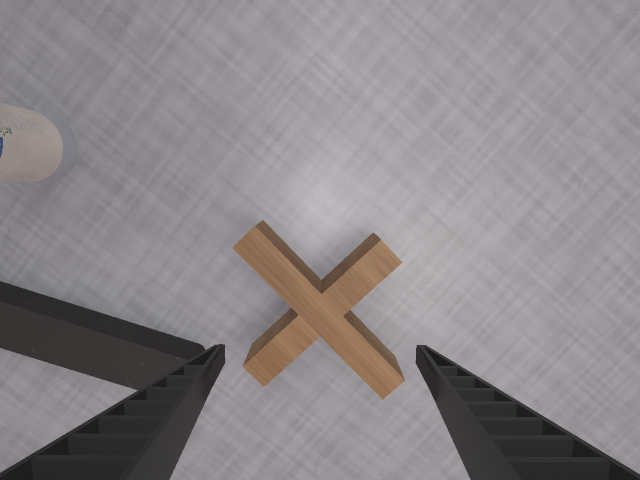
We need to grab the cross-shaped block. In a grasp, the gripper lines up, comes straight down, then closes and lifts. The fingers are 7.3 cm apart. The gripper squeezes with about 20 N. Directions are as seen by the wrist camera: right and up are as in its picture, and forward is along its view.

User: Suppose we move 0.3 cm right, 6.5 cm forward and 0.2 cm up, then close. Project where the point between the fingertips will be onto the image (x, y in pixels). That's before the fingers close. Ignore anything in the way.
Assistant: [325, 316]

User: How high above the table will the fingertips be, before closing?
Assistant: 3.6 cm

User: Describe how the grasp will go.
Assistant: The fingers miss it, and close on air.

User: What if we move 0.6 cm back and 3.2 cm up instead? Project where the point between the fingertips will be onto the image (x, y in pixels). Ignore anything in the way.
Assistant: [320, 271]

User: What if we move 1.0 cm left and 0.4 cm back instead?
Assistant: [293, 356]

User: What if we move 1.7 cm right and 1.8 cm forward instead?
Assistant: [360, 341]

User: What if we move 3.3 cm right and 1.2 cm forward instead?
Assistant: [401, 345]

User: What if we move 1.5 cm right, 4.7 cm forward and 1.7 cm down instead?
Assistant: [349, 361]

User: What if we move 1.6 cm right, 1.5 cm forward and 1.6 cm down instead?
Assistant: [359, 381]

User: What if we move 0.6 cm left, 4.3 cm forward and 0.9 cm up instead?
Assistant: [307, 309]

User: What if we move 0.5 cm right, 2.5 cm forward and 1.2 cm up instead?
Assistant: [331, 310]
